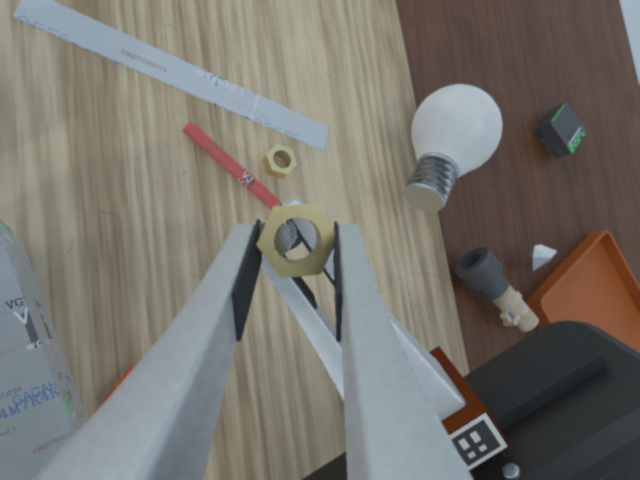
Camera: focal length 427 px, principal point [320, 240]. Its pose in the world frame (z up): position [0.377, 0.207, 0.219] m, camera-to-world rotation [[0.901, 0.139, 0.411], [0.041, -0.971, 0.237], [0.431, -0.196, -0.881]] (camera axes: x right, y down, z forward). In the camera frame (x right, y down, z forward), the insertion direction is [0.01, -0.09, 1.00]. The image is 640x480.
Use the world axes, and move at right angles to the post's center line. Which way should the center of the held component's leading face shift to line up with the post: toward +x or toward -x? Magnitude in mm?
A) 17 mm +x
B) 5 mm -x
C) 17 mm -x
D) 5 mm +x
B
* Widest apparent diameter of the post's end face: 39 px
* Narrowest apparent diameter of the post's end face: 38 px
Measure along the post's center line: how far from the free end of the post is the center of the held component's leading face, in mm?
Can't tell exactly when looking along the axis: probably 0 to 11 mm. A look from the side would help.
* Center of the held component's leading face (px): [294, 237]
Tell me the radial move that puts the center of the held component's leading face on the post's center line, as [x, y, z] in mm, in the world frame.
[-4.9, -0.4, -2.4]
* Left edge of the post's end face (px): [253, 238]
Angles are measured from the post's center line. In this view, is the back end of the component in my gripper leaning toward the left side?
No
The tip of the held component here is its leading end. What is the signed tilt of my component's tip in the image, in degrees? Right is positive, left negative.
-9°
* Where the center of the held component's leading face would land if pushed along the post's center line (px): [295, 237]
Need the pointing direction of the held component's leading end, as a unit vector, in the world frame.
[0.26, 0.32, -0.91]
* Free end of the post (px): [273, 238]
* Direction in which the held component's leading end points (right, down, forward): [-0.15, -0.09, 0.98]
